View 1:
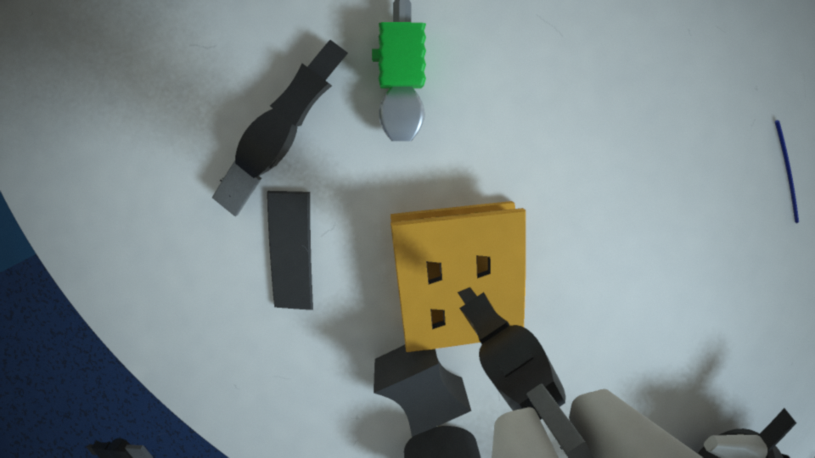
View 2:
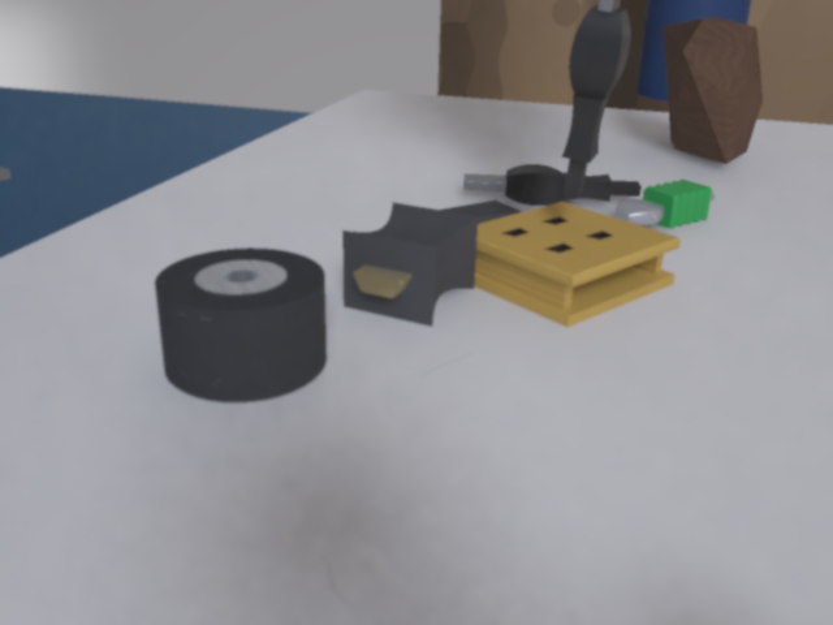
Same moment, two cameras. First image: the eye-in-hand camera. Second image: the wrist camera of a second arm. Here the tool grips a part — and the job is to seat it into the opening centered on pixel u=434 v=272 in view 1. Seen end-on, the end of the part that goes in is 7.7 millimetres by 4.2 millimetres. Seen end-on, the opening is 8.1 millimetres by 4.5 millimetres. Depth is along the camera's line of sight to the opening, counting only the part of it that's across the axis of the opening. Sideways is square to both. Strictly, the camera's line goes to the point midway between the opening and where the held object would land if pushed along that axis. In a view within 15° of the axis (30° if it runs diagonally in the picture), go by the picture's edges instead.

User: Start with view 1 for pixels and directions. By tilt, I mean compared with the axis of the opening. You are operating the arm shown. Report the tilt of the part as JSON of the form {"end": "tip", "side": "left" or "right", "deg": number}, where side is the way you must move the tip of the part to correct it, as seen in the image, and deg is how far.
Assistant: {"end": "tip", "side": "right", "deg": 5.6}
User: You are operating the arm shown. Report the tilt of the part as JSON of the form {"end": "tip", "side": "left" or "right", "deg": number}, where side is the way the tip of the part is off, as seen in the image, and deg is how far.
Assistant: {"end": "tip", "side": "left", "deg": 5.6}
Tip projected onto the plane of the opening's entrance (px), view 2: (568, 231)
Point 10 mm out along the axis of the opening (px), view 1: (438, 285)
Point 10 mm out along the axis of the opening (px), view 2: (559, 188)
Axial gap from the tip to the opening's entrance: 11.4 mm
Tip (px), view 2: (572, 193)
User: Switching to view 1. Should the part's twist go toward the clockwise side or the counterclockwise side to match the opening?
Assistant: clockwise
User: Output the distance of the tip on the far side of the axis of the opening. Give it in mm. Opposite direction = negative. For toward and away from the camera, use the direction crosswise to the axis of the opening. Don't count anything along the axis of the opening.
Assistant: +6.9
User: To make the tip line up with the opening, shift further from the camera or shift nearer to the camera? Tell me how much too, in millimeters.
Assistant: Nearer, 6.9 mm
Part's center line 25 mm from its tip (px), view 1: (498, 339)
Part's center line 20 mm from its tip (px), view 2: (586, 124)
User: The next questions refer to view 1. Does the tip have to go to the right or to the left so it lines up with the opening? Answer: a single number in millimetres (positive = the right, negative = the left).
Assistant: -7.2
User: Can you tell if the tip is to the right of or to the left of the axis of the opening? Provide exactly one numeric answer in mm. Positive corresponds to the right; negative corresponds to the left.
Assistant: +7.2
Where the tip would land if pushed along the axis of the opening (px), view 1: (461, 281)
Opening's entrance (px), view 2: (556, 221)
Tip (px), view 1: (468, 297)
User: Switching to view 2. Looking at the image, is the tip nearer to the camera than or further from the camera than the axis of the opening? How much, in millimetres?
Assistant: Nearer, 9.1 mm
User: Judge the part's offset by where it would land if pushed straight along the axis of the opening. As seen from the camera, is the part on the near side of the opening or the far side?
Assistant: near
